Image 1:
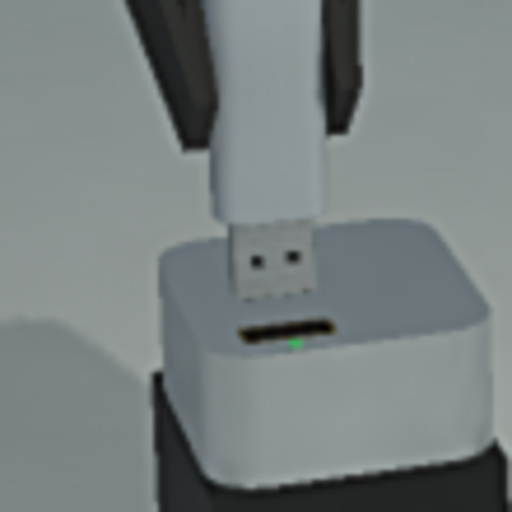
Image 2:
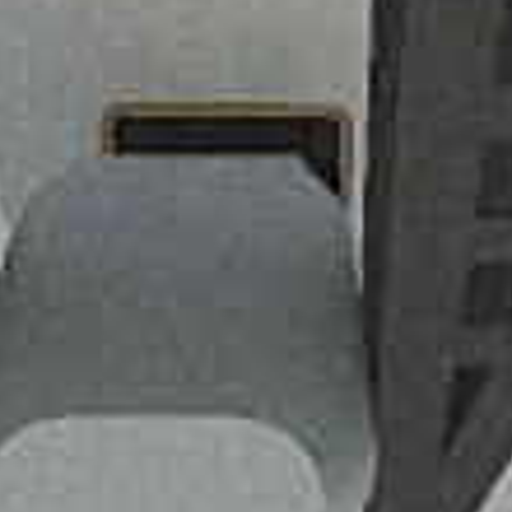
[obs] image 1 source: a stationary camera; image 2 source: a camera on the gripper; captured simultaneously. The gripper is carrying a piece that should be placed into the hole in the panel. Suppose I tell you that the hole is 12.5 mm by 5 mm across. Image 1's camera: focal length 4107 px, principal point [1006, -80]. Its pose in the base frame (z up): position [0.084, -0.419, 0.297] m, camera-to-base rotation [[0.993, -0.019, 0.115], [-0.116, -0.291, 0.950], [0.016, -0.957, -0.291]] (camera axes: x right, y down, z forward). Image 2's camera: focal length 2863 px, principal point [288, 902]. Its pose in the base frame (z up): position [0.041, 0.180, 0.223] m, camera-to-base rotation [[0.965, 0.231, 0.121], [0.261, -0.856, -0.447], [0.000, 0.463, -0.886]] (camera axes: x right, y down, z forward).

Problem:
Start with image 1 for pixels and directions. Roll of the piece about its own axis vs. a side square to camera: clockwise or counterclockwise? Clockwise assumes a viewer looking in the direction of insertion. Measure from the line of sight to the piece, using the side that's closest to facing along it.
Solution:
counterclockwise

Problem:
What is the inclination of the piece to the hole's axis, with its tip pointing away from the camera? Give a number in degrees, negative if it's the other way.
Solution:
-1.6

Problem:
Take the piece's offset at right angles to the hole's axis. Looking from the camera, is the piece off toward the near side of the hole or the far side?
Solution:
Near side

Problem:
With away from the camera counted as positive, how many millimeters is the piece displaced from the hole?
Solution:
-0.8 mm
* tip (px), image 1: [273, 291]
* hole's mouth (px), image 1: [287, 331]
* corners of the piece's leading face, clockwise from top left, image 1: [229, 291], [311, 281], [318, 291], [235, 301]
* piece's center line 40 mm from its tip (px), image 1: [262, 27]
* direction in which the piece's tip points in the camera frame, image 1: [-0.01, 0.96, 0.26]
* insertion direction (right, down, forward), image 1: [-0.02, 0.96, 0.29]
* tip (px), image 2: [190, 198]
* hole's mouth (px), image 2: [226, 161]
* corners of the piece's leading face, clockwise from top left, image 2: [76, 155], [303, 155], [303, 240], [79, 241]
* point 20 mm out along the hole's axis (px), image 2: [218, 257]
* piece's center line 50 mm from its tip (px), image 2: [154, 487]
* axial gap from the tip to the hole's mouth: 0.0066 m
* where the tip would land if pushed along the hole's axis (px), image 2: [194, 169]
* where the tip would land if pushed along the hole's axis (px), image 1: [275, 333]

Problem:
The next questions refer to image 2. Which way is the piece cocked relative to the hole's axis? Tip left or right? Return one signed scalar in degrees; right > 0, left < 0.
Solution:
-0.2
